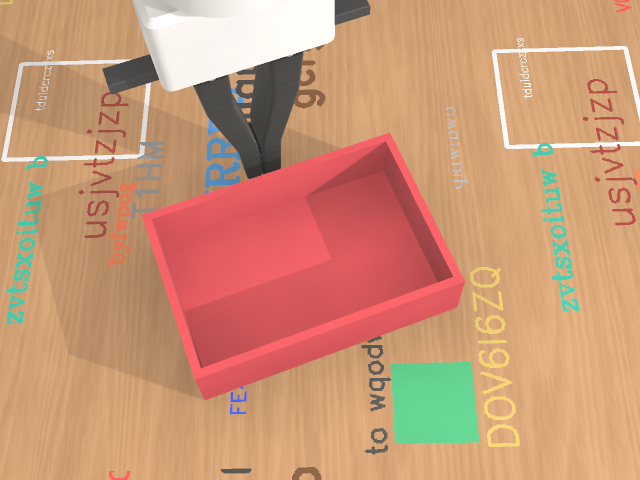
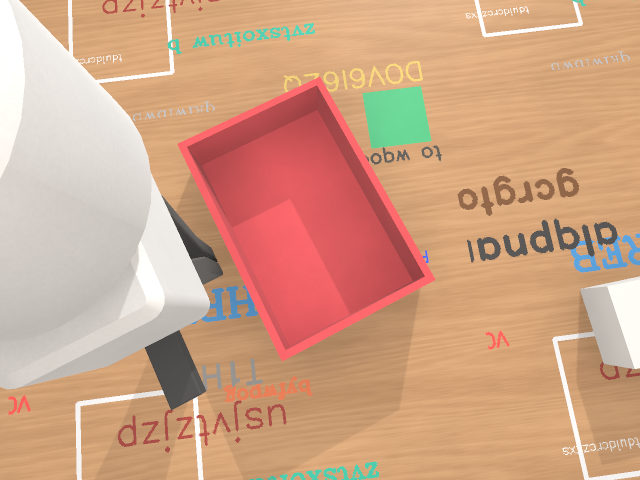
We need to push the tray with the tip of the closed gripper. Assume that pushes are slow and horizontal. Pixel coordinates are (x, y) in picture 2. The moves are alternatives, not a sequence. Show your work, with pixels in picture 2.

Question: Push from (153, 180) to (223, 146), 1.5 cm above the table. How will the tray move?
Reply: Center of mass: (303, 218)
Looking along the push, its line passes 5.9 cm left of the center of mass.
Pushing on the left turns it clockwise.
Answer: It slides, and turns clockwise by about 20° (seen from above).

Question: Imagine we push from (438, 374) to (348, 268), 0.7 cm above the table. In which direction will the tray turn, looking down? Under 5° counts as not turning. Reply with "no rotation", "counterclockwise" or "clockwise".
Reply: Center of mass: (303, 218)
Looking along the push, its line passes 0.2 cm right of the center of mass.
That leaves almost no lever to turn it.
Answer: no rotation

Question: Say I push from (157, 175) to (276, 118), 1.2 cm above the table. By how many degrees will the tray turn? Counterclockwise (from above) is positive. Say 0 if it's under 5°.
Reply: Center of mass: (303, 218)
Looking along the push, its line passes 6.2 cm left of the center of mass.
Pushing on the left turns it clockwise.
Answer: -38

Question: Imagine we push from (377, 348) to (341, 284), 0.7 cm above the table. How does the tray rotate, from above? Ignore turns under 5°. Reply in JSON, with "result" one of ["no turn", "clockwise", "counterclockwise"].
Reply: Center of mass: (303, 218)
The line of the push goes through the center of mass.
That leaves almost no lever to turn it.
Answer: {"result": "no turn"}

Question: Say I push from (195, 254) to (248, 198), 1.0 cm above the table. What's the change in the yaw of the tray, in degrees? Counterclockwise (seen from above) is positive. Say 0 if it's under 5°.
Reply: Center of mass: (303, 218)
Looking along the push, its line passes 3.2 cm left of the center of mass.
Pushing on the left turns it clockwise.
Answer: -17

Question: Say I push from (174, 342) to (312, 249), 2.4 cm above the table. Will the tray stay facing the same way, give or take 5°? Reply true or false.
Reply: Center of mass: (303, 218)
Looking along the push, its line passes 2.0 cm right of the center of mass.
Pushing on the right turns it counterclockwise.
Answer: false

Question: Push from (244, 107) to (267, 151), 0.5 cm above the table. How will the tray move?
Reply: Center of mass: (303, 218)
The line of the push goes through the center of mass.
That leaves almost no lever to turn it.
Answer: It slides along with almost no turn.

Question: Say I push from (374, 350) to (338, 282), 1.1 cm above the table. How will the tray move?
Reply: Center of mass: (303, 218)
Looking along the push, its line passes 0.1 cm right of the center of mass.
That leaves almost no lever to turn it.
Answer: It slides along with almost no turn.
